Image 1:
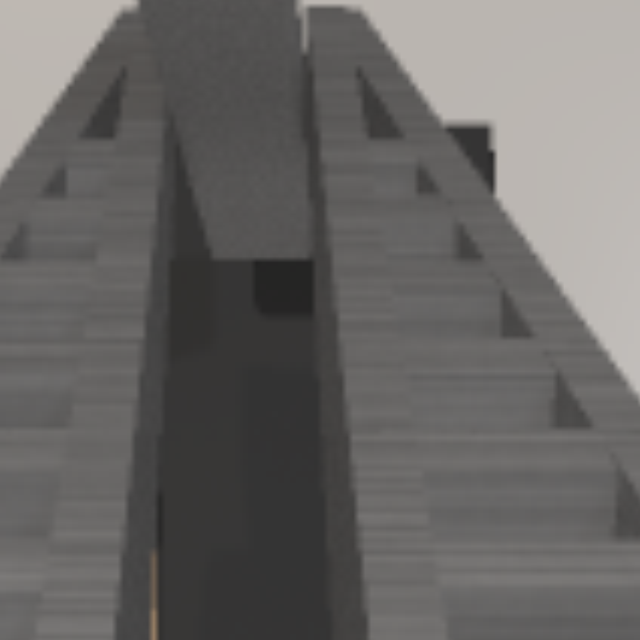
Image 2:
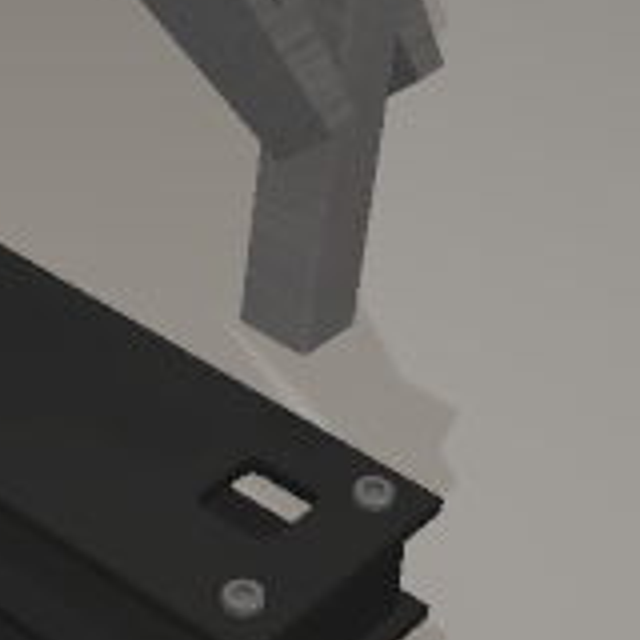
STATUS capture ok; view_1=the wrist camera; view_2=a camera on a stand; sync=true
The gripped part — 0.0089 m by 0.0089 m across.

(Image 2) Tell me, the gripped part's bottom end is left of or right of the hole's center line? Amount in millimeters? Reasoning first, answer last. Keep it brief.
Tip at [297, 320], hole at [258, 498]
Gap along the axis ≈ 21.7 mm
Pushed straight in, it lands at [284, 477]
Its miss has a component of 24.8 px right
Scale that way ≈ 9.28 px/mm
Offset = 24.8 / 9.28 = 2.7 mm
Answer: right, 2.7 mm

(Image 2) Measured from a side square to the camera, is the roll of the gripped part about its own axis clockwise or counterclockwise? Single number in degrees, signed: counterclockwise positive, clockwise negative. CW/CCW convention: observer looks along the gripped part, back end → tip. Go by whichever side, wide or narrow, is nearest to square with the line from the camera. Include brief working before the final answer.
Across its tip, its midline runs from [264, 301] to [330, 339]
Square to the camera, that would run from [254, 314] to [339, 326]
So it's rolled about 35° clockwise
Answer: -35

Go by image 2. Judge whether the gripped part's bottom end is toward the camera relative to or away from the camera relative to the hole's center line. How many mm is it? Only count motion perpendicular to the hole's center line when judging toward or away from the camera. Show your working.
Image 2: tip at [297, 320], hole at [258, 498]
Image 1: tip at [262, 209], hole at [306, 266]
Let g be the gap along the axis, d the offset away from image 2's camera, and s the offset to the right in image 2
s ≈ 2.7 mm
In image 2 it looks 18.6 mm out along the axis: 0.74 g + 0.67 d = 18.6
In image 1 it looks 4.3 mm out along the axis: 0.23 g - 0.69 d + 0.69 s = 4.3
Solving: g = 21.8 mm, d = 3.7 mm
Answer: away, 3.7 mm

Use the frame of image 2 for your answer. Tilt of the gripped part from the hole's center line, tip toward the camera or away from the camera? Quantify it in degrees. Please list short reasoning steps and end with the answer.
If it were straight, the gripped part would be seen about 52° from end-on
It's seen about 54° from end-on
Its back end leans 54 - 52 = 2° away from the camera, so its tip points toward the camera
Answer: toward, 2 degrees
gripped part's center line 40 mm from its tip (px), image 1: [234, 53]
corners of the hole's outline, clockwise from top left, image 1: [254, 215], [358, 215], [360, 317], [254, 317]
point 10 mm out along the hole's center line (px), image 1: [310, 241]
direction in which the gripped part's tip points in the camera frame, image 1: [0.06, 0.34, 0.94]
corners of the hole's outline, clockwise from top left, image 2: [191, 500], [252, 454], [324, 497], [264, 544]
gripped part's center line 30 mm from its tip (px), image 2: [330, 69]
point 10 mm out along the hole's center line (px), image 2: [263, 427]
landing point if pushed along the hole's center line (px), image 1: [260, 266]

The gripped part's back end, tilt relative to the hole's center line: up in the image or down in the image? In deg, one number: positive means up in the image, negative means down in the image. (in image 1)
1
